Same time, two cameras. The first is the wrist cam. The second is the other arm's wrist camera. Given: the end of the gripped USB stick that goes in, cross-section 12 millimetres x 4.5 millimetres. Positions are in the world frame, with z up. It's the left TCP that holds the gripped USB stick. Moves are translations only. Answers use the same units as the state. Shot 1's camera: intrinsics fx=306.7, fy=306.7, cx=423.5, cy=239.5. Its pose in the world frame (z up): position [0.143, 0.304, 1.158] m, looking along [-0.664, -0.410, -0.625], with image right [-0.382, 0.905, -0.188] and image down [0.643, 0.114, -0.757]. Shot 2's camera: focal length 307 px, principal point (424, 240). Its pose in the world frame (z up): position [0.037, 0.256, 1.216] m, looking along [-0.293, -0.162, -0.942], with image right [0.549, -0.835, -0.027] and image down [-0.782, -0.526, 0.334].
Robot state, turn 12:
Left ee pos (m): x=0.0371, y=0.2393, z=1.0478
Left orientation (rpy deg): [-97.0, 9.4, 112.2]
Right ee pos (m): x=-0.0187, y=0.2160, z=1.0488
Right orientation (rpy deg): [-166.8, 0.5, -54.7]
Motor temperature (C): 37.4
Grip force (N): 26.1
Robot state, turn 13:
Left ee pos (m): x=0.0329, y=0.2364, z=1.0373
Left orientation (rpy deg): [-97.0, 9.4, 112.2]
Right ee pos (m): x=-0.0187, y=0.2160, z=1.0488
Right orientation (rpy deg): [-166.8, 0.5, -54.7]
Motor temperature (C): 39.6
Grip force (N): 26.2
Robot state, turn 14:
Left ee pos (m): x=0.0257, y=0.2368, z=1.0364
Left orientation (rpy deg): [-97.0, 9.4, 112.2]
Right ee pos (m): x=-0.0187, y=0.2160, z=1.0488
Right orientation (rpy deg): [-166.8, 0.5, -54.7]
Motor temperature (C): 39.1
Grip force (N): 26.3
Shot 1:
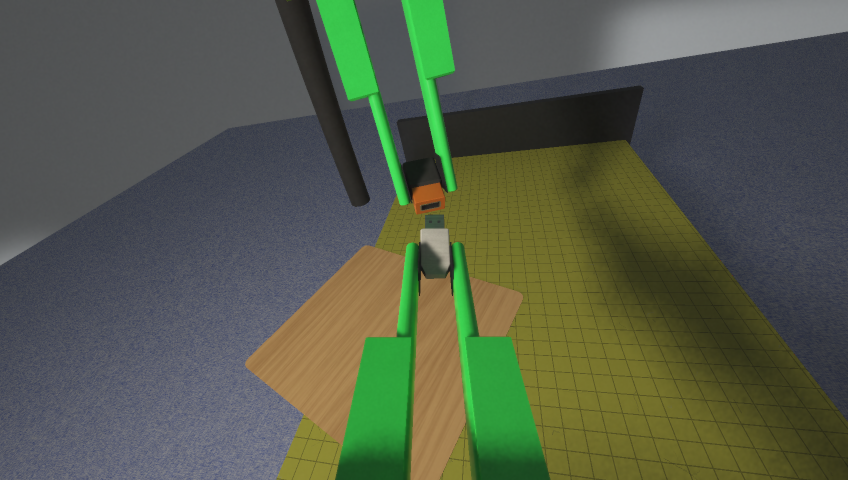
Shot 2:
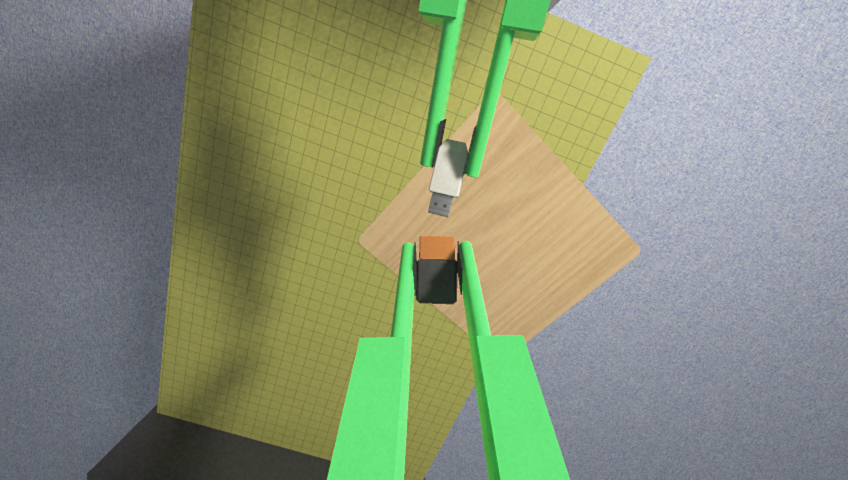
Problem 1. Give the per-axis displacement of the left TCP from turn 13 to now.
x=-0.0072, y=0.0004, z=-0.0009

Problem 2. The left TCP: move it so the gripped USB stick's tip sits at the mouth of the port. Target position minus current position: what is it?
x=-0.0108, y=-0.0071, z=0.0001
